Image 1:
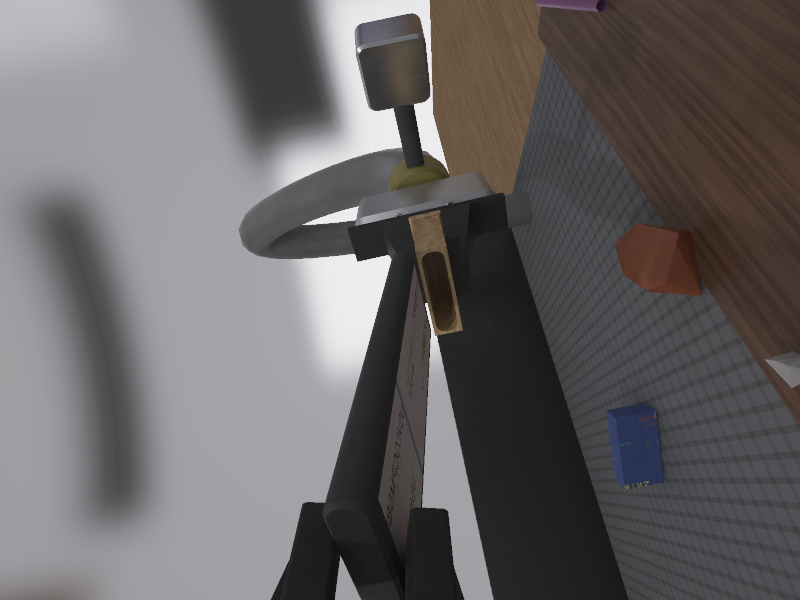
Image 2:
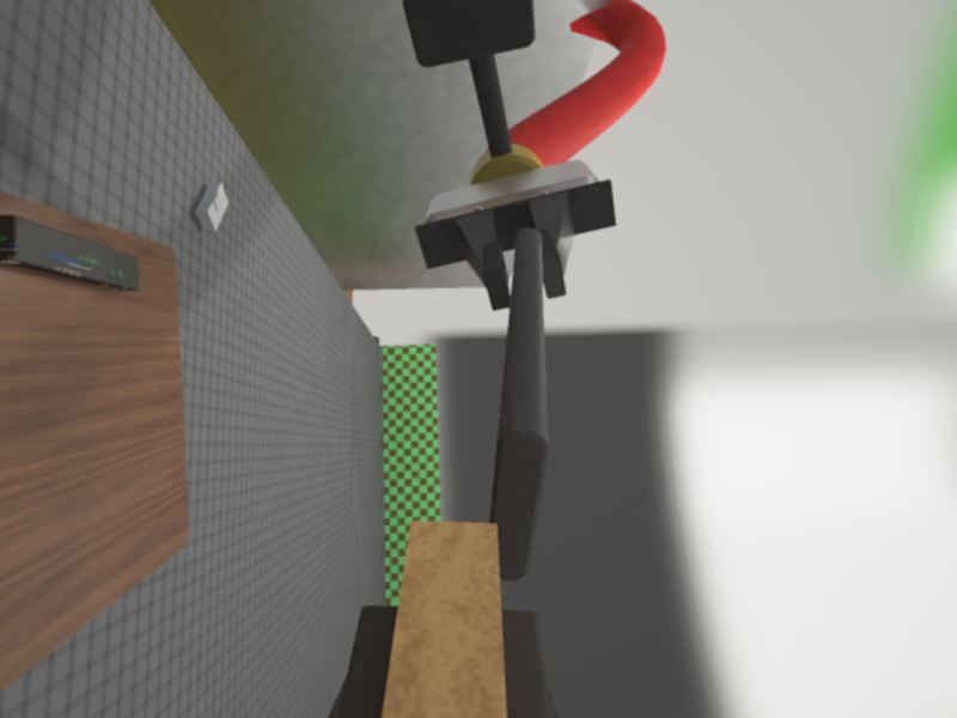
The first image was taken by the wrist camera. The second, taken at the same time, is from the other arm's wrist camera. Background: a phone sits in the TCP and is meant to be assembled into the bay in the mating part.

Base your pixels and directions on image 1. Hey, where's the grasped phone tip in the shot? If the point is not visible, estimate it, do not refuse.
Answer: (412, 295)

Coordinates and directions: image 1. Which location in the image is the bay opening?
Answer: (440, 293)

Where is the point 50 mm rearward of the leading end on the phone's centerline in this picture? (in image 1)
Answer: (403, 359)

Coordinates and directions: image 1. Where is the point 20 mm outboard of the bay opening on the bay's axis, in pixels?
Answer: (444, 315)

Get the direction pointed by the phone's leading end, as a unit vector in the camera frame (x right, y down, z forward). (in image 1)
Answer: [0.09, -0.47, 0.88]

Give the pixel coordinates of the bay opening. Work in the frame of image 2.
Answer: (449, 617)

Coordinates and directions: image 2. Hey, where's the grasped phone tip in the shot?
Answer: (513, 516)

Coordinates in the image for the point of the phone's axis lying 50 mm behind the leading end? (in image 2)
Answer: (519, 384)

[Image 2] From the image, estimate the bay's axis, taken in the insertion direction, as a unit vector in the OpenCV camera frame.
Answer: [0.01, 0.46, -0.89]

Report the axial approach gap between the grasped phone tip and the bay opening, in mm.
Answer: 16.1 mm

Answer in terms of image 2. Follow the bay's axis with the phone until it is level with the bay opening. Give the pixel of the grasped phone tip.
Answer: (519, 579)

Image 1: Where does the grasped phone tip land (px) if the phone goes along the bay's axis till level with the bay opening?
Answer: (410, 279)

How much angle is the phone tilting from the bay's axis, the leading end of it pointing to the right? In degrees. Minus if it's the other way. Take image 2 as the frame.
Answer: -5.6

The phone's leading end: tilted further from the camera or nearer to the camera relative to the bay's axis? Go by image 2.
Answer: further

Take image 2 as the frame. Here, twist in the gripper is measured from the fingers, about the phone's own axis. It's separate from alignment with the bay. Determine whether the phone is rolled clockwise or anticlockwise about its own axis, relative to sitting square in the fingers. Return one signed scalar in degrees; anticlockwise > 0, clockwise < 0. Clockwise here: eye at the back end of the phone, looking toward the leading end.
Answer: 16.8

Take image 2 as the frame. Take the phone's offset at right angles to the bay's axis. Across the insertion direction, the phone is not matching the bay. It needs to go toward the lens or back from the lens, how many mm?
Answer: Back from the lens, 10.5 mm.

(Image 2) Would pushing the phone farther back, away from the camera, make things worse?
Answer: No
